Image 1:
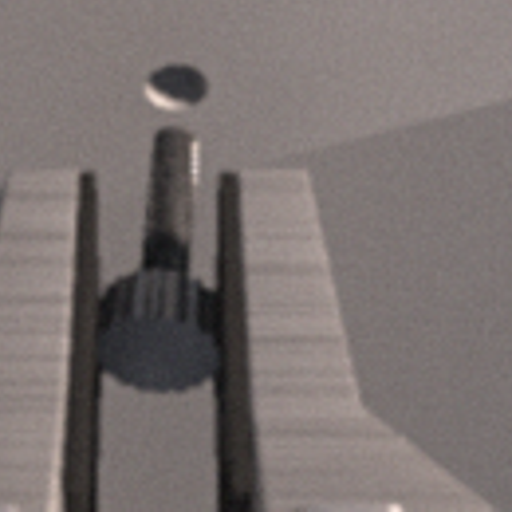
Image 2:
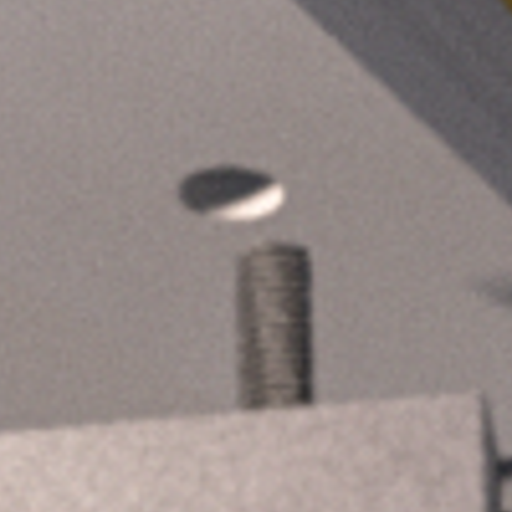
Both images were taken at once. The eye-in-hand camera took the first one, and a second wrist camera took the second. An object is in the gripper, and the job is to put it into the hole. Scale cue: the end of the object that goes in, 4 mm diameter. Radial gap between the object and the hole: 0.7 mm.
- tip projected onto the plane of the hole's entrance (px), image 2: (272, 190)

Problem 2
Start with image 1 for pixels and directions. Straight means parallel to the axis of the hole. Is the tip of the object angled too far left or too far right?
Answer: Too far right

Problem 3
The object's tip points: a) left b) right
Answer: b
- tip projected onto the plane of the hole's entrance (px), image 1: (175, 105)

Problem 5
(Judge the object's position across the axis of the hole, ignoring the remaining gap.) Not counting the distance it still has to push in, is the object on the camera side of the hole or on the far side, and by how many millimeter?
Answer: On the far side, 2 mm.

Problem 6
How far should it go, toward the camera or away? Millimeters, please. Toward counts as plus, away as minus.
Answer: +2 mm
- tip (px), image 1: (176, 139)
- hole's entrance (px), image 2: (229, 193)
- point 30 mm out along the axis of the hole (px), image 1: (182, 426)
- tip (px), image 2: (273, 254)
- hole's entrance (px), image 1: (177, 86)
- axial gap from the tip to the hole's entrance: 4 mm

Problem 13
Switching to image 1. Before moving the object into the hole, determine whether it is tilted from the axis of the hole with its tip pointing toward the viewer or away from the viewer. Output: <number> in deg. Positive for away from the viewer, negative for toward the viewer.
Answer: 0
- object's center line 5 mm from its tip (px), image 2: (275, 347)

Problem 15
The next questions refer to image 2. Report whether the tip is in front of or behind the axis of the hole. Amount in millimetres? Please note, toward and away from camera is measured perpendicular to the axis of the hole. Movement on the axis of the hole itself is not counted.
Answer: 0 mm
